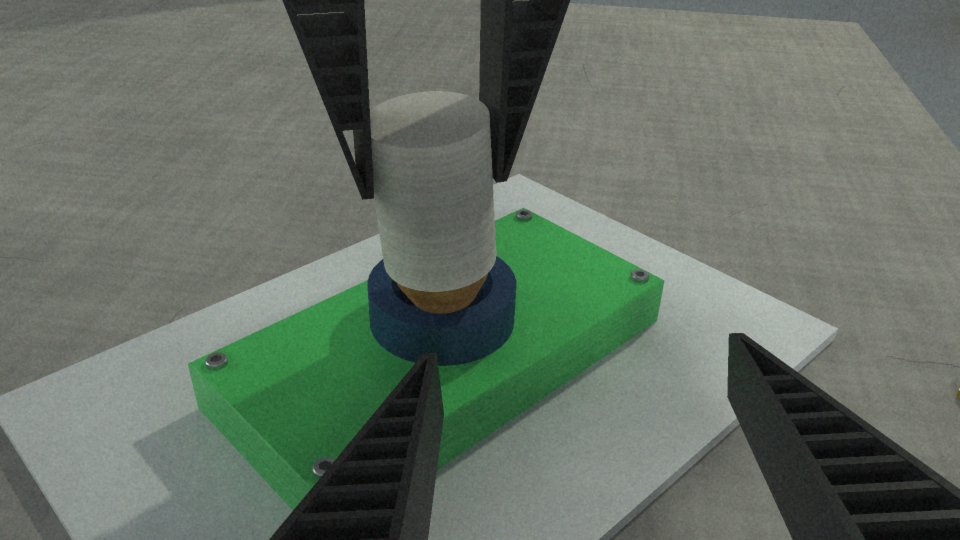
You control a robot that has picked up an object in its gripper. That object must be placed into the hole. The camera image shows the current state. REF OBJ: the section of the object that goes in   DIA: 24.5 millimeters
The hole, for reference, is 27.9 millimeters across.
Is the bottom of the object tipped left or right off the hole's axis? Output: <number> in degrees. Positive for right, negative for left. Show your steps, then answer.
Bottom at [443, 292]
50 mm back along its center line: [426, 123]
If it were straight, that would be at [443, 118]
The difference has a component of 17.0 px left
At about 4.31 px/mm, that's 17.0 / 4.31 = 3.9 mm
Its top leans asin(3.9 / 50) = 4° that way, so its bottom points right
=> 4

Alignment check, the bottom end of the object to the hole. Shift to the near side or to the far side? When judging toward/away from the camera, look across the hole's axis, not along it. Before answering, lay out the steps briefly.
Bottom at [443, 292], hole at [442, 281]
Gap along the axis ≈ 1.0 mm
Pushed straight in, it lands at [443, 295]
Its miss has a component of 13.9 px to the near side
Scale that way ≈ 2.11 px/mm
Offset = 13.9 / 2.11 = 6.6 mm
=> Far side
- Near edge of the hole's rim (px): [442, 311]
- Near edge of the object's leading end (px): [444, 313]
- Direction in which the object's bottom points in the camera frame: [0.05, 0.80, 0.60]
